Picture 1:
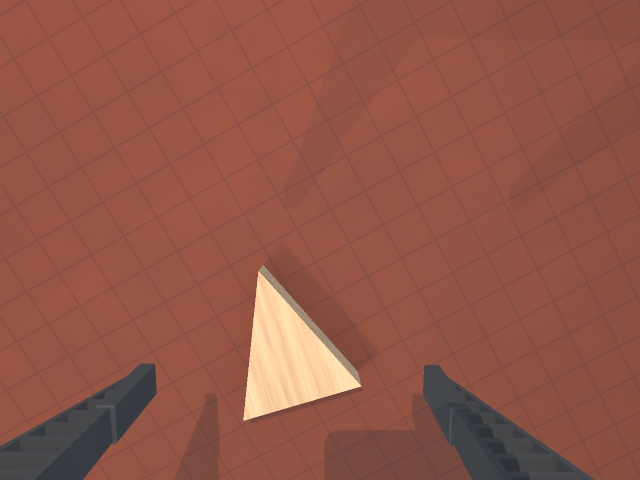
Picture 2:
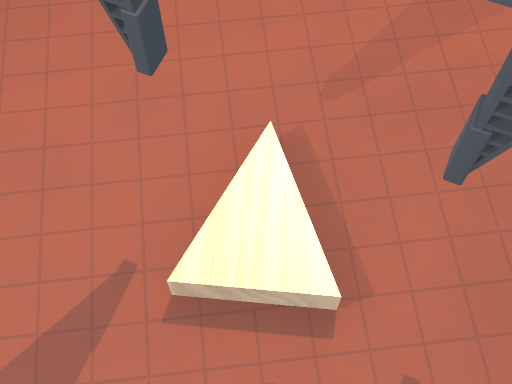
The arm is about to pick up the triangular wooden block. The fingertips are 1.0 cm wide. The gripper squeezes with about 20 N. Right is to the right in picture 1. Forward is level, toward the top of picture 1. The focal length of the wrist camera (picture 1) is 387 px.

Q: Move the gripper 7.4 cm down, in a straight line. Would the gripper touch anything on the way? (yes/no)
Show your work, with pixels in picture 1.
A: Path of the gripper's tip: (290, 379) to (299, 319)
Height above the table: 8.0 cm to 0.6 cm
Nothing is in the way.
Answer: no

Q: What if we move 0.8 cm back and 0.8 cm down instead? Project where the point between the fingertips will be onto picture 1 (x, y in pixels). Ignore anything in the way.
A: (291, 388)

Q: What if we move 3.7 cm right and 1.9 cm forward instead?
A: (384, 333)

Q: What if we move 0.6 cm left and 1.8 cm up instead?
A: (268, 403)

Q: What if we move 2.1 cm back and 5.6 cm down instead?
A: (297, 367)

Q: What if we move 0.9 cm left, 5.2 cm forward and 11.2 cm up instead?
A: (106, 415)

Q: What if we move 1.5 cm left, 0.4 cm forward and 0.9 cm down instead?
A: (254, 361)

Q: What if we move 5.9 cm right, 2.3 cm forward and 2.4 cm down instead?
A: (423, 305)

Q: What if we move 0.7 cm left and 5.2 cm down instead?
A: (283, 332)
